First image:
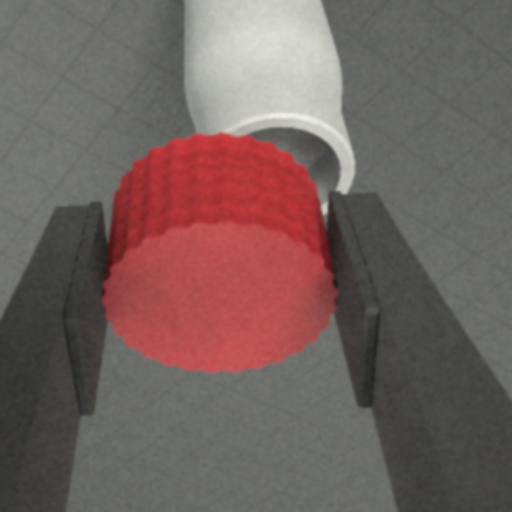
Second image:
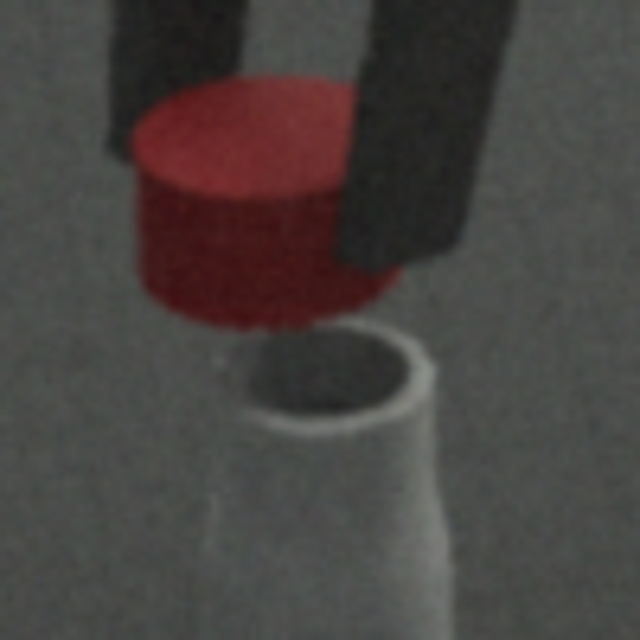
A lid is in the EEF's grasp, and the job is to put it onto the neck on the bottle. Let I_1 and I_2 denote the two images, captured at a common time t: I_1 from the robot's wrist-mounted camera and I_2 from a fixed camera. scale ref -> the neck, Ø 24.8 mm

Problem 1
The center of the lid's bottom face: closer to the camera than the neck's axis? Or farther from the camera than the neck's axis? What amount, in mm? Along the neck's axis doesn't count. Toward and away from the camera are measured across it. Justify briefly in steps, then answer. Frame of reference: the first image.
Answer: The first image: leading end at (215, 213), neck at (276, 177)
The second image: leading end at (271, 264), neck at (322, 371)
Let g be the gap along the axis, d the offset away from the first image's camera, and s the offset to the right in the first image
s ≈ -9.7 mm
In the first image it looks 4.0 mm out along the axis: 0.67 g + 0.74 d + 0.05 s = 4.0
In the second image it looks 12.4 mm out along the axis: 0.85 g - 0.39 d - 0.34 s = 12.4
Solving: g = 9.5 mm, d = -2.6 mm
=> 2.6 mm closer

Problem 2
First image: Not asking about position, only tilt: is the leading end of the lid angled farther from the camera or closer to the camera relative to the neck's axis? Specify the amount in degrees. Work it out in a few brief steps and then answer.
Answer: Leading end at (215, 213)
10 mm back along its center line: (217, 264)
If it were straight, that would be at (218, 264)
The difference has a component of 0.0 px closer to the camera
At about 4.9 px/mm, that's 0.0 / 4.9 = 0.0 mm
Its rear end leans asin(0.0 / 10) = 0° that way
=> 0 degrees
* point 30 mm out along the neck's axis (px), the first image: (299, 334)
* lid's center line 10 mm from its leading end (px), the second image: (269, 188)
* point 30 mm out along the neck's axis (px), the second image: (319, 138)
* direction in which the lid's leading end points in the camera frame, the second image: [-0.02, 0.94, 0.35]
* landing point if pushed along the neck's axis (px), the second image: (273, 335)
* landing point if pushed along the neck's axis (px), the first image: (213, 171)

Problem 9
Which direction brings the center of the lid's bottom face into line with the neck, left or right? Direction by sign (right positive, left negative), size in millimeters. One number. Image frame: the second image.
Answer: 5.6

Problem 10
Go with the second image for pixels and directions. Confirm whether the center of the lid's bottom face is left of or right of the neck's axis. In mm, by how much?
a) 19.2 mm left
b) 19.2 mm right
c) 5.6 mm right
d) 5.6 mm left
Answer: d
